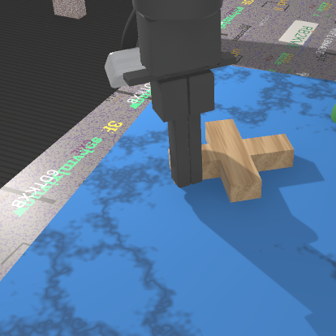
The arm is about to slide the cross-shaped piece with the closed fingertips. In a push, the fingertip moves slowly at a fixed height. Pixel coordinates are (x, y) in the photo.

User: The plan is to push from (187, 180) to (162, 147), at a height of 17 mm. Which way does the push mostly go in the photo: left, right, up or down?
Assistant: up

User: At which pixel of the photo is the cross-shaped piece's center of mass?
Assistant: (231, 157)

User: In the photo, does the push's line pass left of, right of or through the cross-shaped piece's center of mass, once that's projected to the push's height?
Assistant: Left of it

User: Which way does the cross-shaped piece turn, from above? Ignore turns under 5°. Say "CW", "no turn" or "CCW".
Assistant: CW
